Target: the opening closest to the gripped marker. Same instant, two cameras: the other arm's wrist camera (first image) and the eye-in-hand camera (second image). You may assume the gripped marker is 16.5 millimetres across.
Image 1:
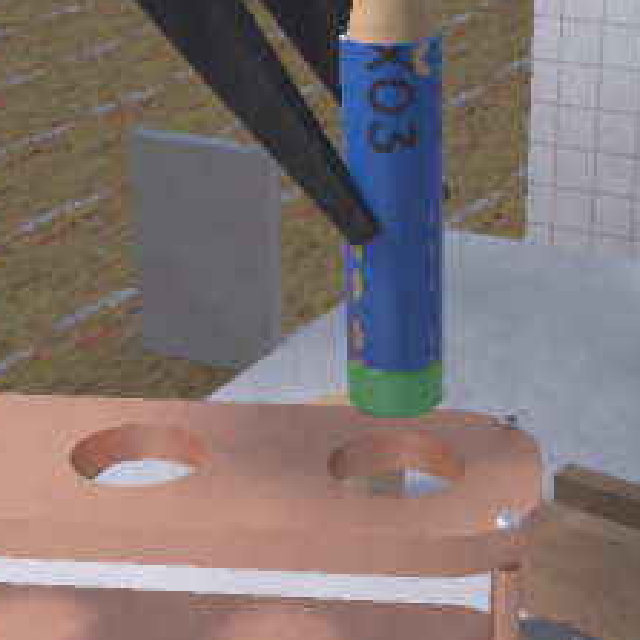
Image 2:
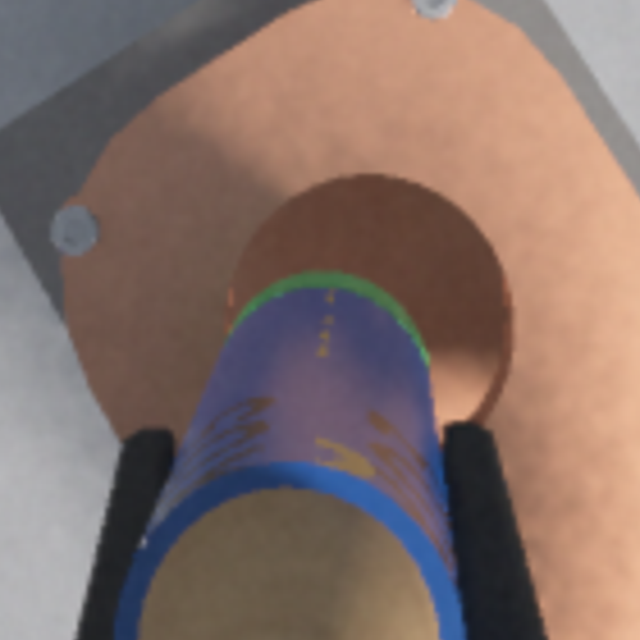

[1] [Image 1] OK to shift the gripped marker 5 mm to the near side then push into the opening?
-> Not yet. Tilt the gripped marker's rear end 3° to the near side, pivoting on its leading end. Then make that move, and slide it straight in.
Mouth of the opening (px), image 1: (396, 463)
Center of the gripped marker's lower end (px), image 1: (396, 401)
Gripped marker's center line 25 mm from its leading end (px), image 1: (394, 262)
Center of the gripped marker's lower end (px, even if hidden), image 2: (324, 380)
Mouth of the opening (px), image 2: (369, 325)
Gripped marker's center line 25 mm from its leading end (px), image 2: (314, 457)
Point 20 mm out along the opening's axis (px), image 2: (376, 361)
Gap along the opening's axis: 9 mm
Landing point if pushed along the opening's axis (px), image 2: (324, 361)
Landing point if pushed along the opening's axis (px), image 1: (396, 451)
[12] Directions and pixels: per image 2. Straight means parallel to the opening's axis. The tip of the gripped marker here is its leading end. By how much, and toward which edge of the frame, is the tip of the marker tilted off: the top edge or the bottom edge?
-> 2° toward the top edge
